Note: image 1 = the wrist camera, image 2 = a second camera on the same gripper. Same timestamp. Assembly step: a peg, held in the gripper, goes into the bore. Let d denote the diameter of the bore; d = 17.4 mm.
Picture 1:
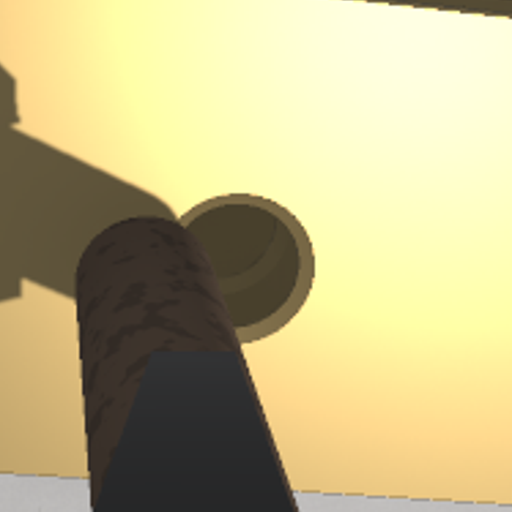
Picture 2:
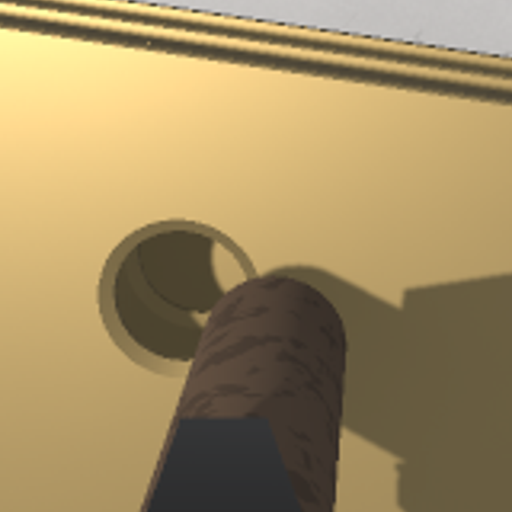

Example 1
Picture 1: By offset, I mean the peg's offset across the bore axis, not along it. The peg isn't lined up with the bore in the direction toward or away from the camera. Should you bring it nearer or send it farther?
Farther
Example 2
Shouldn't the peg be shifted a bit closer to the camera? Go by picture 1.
No
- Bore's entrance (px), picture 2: (180, 299)
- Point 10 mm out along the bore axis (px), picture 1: (247, 299)
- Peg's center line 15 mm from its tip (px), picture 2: (264, 396)
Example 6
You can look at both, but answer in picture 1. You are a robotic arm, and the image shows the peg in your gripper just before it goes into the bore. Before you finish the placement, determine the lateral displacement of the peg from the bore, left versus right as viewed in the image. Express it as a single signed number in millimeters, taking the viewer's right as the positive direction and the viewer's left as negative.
-11.6 mm
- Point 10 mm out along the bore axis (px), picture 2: (167, 328)
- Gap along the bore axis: 8.2 mm
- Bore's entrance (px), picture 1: (235, 269)
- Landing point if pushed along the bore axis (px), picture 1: (139, 258)
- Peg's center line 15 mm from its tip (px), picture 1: (154, 331)
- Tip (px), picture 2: (274, 344)
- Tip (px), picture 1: (144, 282)
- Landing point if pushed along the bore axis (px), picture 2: (279, 319)
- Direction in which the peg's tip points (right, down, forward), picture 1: [-0.11, -0.20, 0.97]
